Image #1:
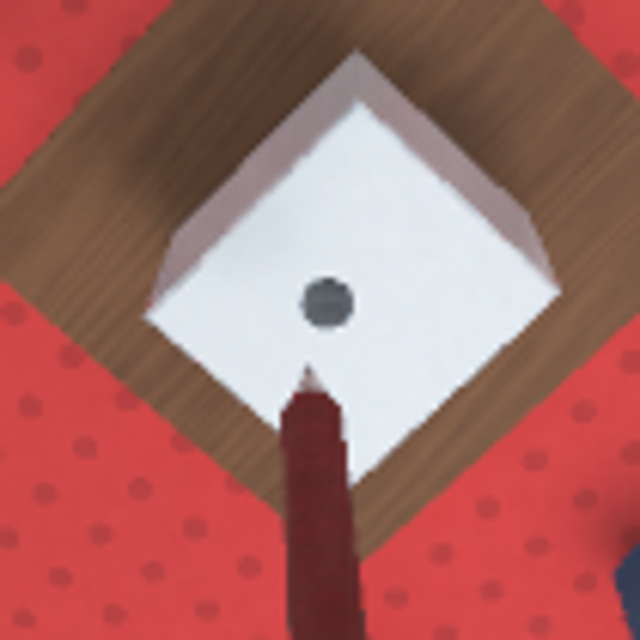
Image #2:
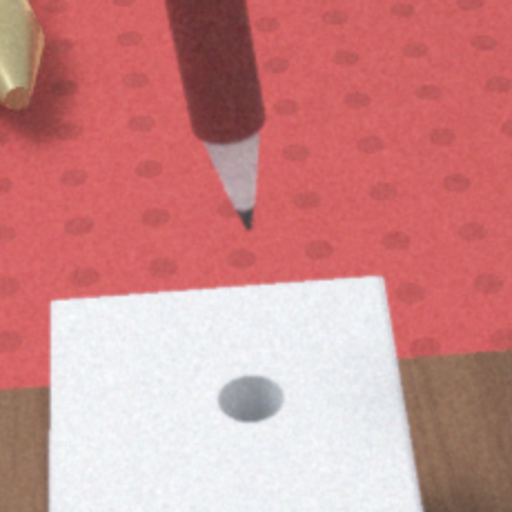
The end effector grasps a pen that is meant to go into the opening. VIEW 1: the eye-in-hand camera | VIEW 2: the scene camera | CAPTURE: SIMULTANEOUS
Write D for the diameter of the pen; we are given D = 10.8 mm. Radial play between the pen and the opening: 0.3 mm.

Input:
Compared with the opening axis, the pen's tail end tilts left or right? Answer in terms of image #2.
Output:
left
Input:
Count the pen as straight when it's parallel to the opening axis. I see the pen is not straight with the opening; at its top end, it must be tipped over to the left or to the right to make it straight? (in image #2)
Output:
It must be tipped to the right.
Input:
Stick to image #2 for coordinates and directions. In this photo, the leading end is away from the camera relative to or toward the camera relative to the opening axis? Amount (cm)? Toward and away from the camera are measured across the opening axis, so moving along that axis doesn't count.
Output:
away, 0.29 cm
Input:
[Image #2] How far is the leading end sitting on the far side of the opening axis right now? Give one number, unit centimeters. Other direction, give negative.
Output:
0.29
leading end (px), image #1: (308, 367)
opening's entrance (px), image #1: (327, 303)
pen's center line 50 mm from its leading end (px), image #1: (318, 512)
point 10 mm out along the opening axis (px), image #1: (326, 320)
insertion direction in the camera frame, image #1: [0.00, -0.33, 0.95]
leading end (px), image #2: (249, 228)
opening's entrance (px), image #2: (250, 398)
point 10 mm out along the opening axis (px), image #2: (247, 354)
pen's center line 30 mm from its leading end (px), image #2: (215, 53)
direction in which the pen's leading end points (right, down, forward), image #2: [0.11, 0.59, 0.80]
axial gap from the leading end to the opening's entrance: 3.32 cm
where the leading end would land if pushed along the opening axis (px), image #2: (260, 385)
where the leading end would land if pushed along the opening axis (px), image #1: (311, 307)
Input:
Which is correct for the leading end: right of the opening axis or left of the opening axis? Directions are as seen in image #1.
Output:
left
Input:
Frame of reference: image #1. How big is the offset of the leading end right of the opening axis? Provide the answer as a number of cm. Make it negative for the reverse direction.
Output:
-0.32
